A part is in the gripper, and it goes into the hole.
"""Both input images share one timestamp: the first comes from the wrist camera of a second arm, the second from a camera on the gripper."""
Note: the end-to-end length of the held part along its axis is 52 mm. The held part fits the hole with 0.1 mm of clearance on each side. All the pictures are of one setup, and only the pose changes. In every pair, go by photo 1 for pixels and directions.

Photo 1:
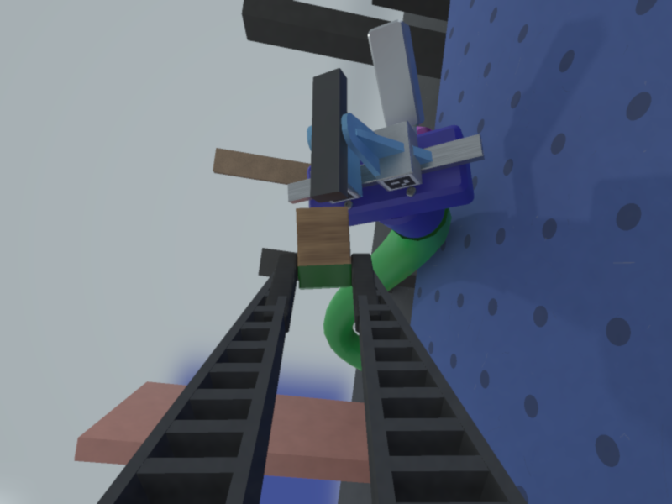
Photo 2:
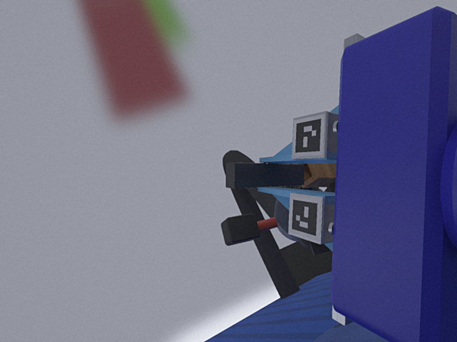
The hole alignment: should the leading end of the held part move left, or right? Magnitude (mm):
left, 2.9 mm
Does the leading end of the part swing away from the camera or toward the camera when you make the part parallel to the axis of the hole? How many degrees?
away, 5°
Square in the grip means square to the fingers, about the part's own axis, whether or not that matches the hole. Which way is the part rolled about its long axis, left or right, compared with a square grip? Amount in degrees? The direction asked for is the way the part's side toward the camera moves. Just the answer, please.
0°

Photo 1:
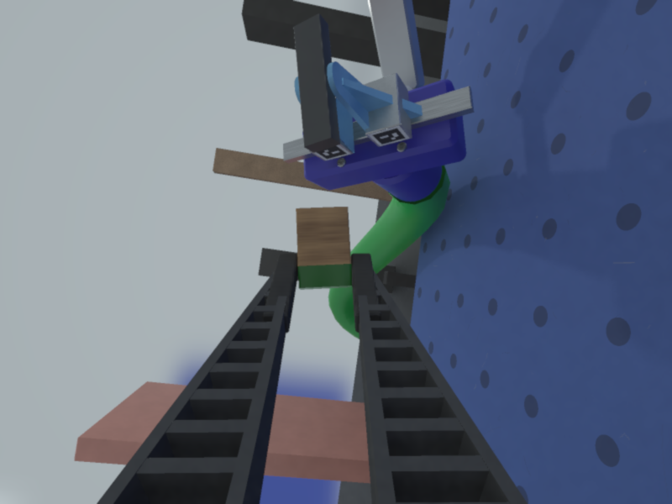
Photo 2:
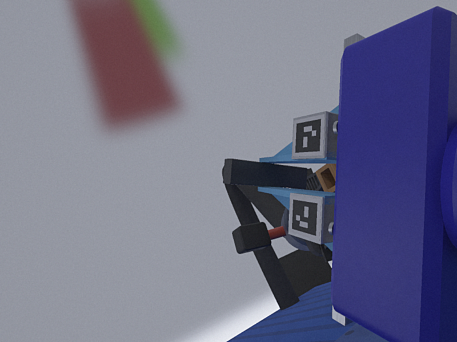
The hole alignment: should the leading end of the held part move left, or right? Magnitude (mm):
left, 1.4 mm
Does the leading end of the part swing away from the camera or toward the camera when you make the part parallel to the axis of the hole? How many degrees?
0°
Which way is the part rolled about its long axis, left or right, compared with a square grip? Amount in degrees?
0°
